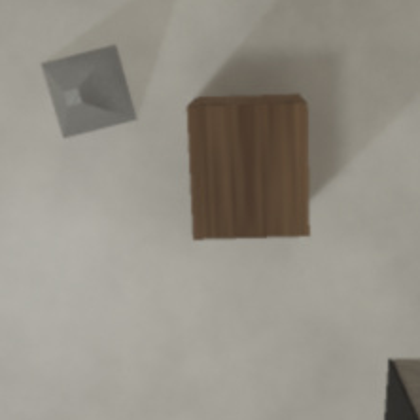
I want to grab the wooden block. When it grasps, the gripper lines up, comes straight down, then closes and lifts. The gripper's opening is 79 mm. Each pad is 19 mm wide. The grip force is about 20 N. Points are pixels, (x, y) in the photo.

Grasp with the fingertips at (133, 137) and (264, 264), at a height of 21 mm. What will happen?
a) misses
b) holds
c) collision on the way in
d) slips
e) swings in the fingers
d
